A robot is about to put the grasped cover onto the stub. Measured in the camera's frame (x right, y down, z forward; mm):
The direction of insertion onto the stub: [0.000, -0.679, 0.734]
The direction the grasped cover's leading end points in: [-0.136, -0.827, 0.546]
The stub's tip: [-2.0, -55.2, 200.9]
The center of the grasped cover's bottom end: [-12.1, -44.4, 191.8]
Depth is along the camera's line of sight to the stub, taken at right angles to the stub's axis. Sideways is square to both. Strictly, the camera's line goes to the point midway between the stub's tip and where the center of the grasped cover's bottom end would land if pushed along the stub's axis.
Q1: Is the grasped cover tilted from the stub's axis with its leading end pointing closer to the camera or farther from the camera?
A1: Closer
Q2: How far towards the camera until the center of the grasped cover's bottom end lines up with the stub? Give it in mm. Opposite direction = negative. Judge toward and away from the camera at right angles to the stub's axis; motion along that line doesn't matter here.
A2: 3
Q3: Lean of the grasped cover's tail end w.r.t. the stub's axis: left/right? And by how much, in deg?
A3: 9° right
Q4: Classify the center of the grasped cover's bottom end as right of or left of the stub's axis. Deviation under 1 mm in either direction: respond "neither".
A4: Left
